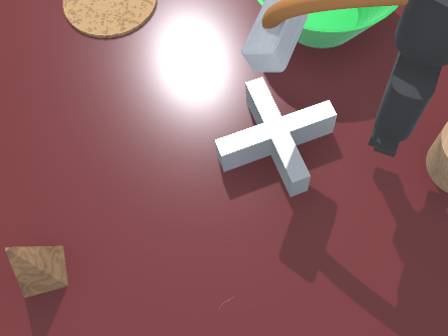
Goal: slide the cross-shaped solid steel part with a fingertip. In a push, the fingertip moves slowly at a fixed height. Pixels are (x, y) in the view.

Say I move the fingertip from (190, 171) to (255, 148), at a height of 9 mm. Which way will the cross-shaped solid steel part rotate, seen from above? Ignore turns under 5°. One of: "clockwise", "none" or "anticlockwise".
none
